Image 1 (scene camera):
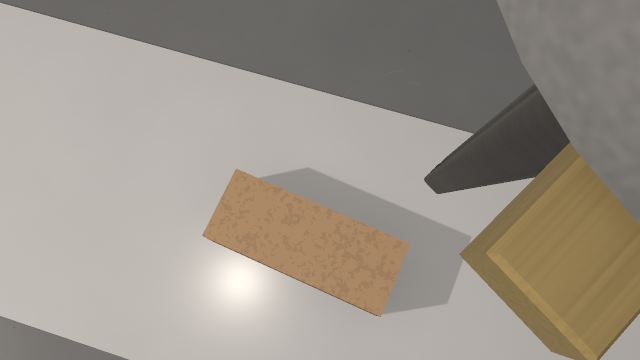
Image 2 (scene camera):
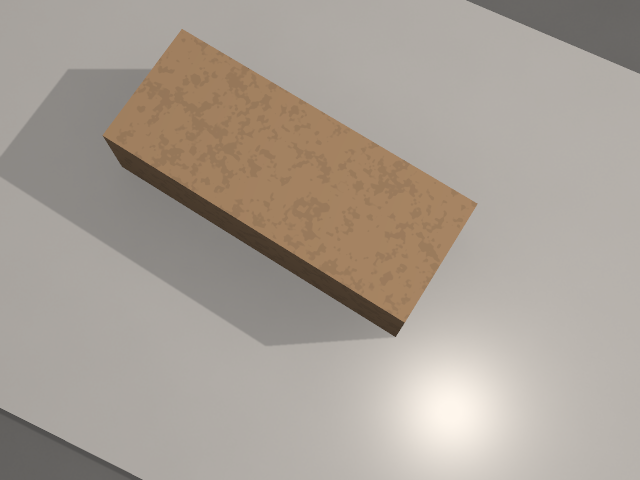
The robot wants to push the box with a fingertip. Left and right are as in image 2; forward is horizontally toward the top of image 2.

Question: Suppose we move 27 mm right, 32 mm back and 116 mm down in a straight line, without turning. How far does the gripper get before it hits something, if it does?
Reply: All the way
